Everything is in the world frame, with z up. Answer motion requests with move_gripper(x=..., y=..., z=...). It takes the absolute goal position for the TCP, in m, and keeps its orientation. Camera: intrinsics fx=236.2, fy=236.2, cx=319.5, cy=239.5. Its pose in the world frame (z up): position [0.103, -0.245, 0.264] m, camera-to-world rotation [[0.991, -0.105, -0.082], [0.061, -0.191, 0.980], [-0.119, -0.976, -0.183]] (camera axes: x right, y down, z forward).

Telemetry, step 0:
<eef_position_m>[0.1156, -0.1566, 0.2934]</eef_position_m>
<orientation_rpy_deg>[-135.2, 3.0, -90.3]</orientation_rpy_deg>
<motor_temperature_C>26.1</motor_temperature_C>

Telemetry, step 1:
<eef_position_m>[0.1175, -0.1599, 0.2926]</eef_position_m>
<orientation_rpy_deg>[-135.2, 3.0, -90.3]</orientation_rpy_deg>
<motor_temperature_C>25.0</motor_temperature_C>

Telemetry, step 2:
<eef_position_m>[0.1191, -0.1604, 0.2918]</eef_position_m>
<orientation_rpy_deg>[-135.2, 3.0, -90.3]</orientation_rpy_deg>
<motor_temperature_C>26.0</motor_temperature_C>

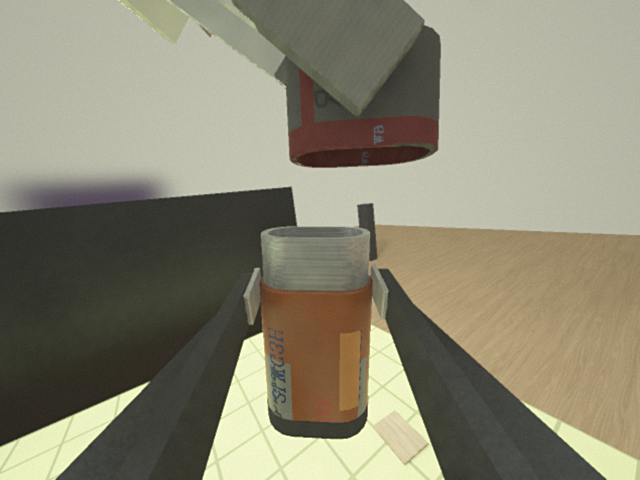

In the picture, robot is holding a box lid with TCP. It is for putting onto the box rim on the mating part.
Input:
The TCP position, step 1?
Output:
[0.1175, -0.1599, 0.2926]
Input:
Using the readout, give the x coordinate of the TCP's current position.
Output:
0.1191 m
